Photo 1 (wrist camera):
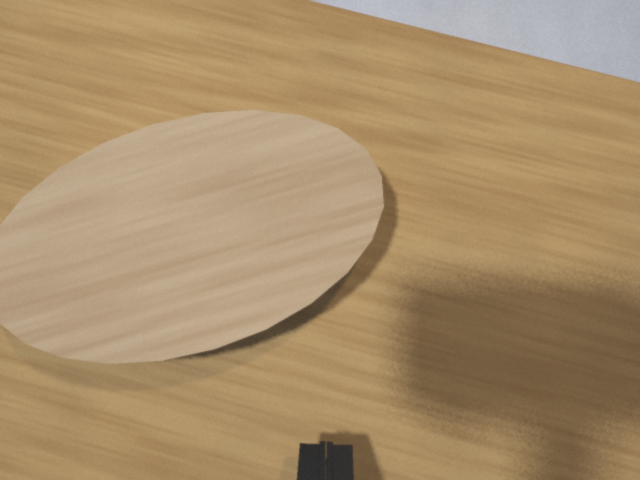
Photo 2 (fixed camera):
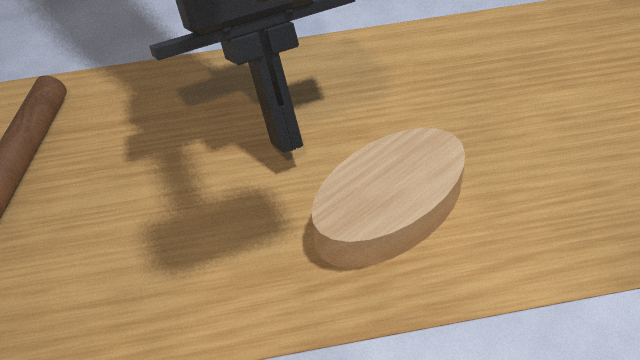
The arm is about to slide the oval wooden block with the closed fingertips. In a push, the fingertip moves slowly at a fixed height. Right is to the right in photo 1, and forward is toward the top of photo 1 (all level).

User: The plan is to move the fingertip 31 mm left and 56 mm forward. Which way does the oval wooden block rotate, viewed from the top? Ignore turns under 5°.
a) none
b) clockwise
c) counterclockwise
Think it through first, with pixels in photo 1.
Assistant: The push goes from [325, 477] to [200, 245].
In photo 1, it goes mostly up.
The center of mass is at [194, 238].
The push's line passes through the center of mass.
Pushing up, through the center of mass, slides it with almost no turn.
Answer: a
